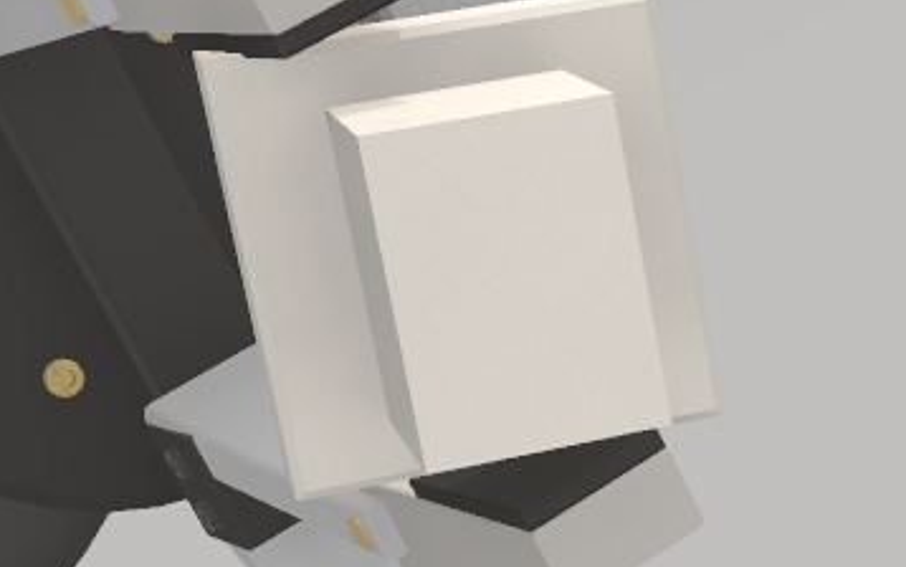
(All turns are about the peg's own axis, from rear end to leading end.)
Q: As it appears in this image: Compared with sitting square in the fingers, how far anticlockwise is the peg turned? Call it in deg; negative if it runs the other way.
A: -16
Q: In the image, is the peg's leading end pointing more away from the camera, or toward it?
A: toward
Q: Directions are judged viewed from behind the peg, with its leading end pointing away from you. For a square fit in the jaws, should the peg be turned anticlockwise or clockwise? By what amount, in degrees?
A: clockwise, 16°
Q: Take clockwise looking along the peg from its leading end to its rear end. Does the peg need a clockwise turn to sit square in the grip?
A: no
